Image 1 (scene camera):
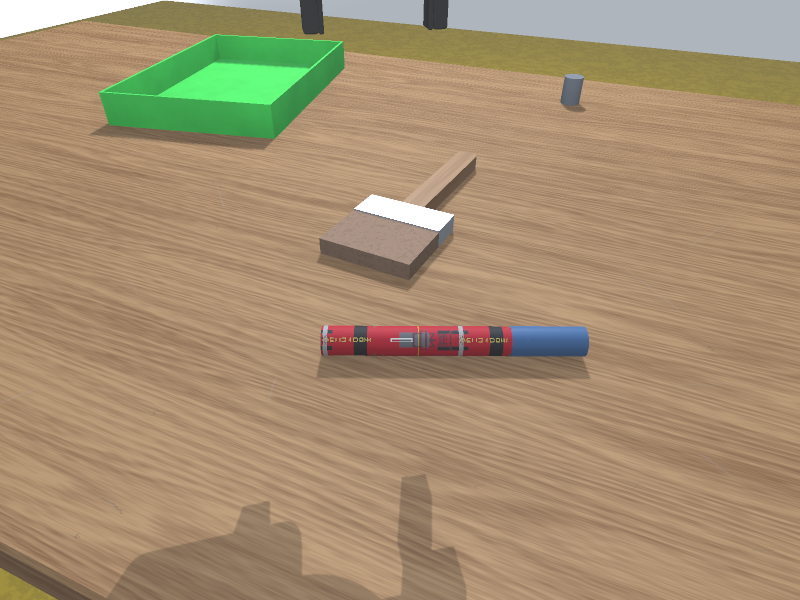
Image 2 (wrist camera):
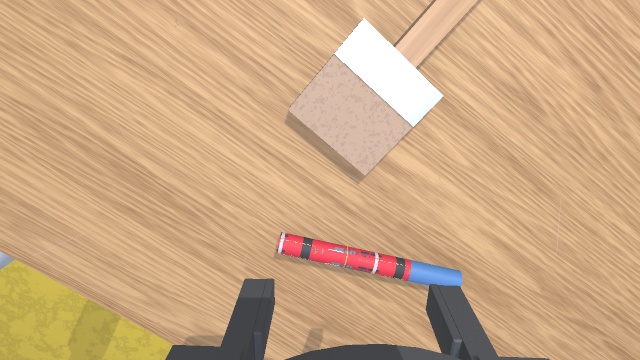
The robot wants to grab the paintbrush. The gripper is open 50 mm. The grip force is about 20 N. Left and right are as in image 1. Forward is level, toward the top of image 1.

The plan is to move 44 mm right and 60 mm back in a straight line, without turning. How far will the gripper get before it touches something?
All the way
